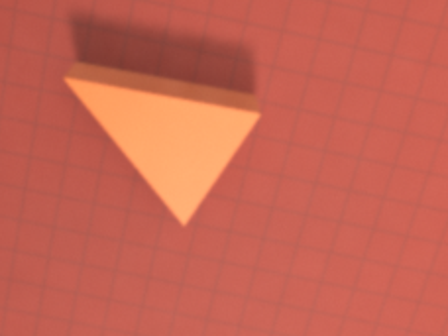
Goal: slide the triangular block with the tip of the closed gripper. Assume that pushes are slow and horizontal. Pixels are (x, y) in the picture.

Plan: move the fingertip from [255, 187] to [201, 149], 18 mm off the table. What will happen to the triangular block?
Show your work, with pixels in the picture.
In the picture, it goes mostly left.
The center of mass is at [171, 129].
The push's line passes through the center of mass.
Pushing left, through the center of mass, slides it with almost no turn.
Answer: It slides along with almost no turn.
